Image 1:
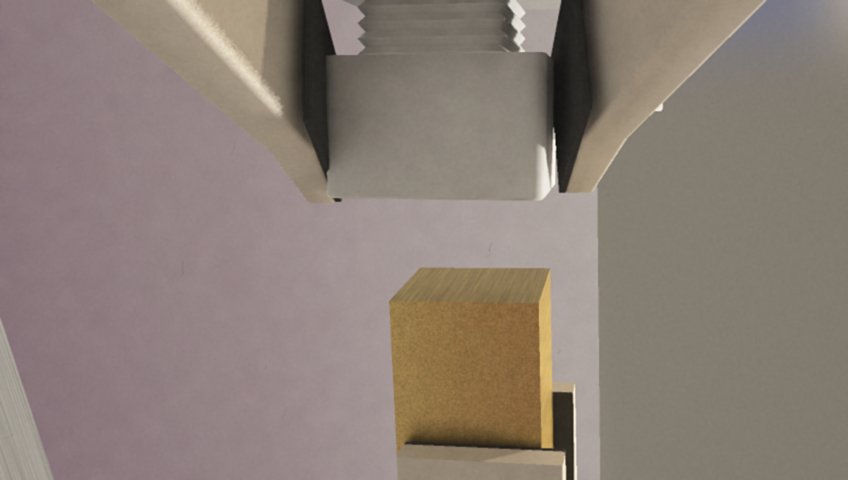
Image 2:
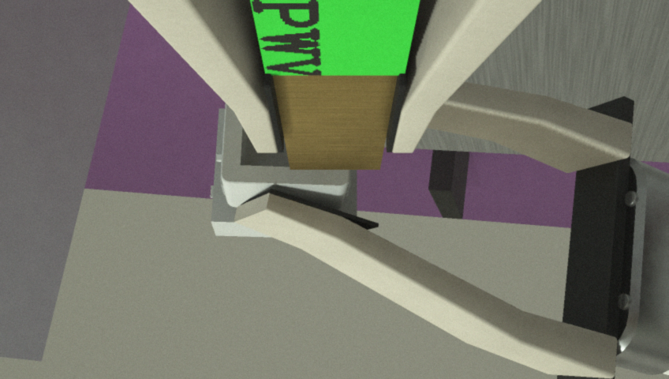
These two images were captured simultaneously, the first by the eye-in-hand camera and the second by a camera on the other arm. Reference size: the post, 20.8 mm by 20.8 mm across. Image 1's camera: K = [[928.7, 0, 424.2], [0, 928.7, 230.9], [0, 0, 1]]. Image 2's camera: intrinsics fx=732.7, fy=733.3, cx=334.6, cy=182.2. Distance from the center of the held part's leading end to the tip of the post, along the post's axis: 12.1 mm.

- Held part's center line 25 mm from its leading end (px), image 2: x=286, y=159
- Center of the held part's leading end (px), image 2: x=287, y=125
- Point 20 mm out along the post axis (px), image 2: x=335, y=155
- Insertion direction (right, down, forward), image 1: [0.04, 0.98, 0.18]
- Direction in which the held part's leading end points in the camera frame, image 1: [0.00, 0.99, 0.12]
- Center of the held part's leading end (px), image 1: x=449, y=191
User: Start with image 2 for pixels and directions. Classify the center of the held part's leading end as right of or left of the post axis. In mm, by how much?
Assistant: 11.6 mm left
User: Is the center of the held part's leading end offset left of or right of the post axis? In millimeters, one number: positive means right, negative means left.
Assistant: -11.6
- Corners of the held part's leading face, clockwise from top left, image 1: x=323, y=198, x=376, y=183, x=555, y=184, x=543, y=201
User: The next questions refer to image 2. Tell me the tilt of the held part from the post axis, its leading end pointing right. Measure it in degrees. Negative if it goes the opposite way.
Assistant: 4.0
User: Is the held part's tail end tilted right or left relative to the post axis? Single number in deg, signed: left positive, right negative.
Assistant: 4.0
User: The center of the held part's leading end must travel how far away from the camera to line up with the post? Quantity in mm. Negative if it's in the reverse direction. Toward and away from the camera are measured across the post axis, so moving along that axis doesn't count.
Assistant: -6.6
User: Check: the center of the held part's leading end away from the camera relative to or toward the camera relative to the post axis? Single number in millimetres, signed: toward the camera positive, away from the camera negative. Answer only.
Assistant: -6.6
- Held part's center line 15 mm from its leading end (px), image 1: x=449, y=95
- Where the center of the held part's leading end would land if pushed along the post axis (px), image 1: x=452, y=265
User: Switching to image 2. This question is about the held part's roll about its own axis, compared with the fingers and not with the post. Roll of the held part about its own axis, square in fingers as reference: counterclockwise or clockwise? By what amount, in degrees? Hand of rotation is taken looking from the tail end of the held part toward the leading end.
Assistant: 9.6° clockwise
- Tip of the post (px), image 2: x=335, y=127
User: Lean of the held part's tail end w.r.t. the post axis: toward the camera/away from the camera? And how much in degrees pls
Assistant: 1.0° toward
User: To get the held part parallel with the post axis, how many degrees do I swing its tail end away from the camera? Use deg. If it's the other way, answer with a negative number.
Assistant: 1.0
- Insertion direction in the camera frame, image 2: [0.00, -0.30, -0.95]
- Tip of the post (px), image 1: x=474, y=283
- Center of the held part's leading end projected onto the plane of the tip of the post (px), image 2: x=284, y=106
